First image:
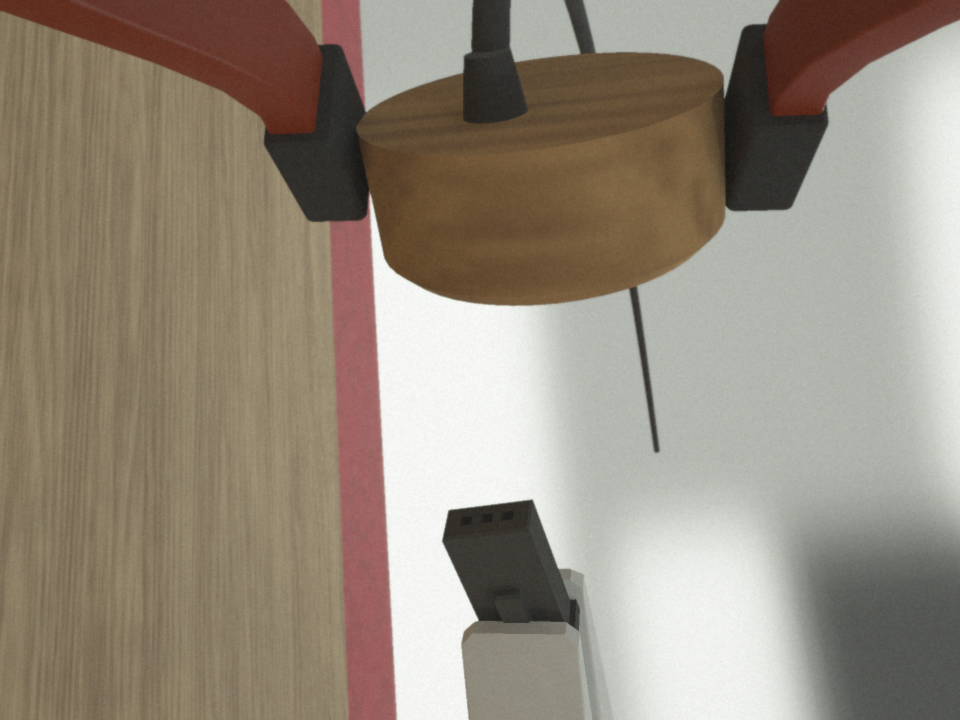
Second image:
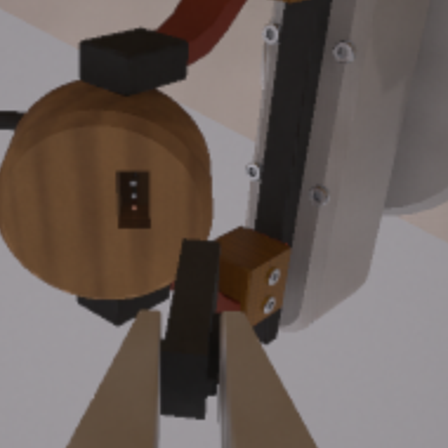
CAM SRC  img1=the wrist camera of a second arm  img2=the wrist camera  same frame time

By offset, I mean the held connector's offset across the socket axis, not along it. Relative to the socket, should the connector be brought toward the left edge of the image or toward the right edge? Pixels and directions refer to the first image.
It should be brought toward the right edge.
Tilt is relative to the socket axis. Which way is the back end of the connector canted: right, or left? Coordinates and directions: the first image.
It's canted right.
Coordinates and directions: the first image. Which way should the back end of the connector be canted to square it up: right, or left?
It should be canted left.
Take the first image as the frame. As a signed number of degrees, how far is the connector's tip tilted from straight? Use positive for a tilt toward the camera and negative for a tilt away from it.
+5°
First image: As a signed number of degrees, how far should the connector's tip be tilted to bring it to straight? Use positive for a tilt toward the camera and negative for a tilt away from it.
-5°
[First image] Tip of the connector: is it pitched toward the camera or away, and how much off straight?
Toward, 5°
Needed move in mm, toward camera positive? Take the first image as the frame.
-9.6 mm
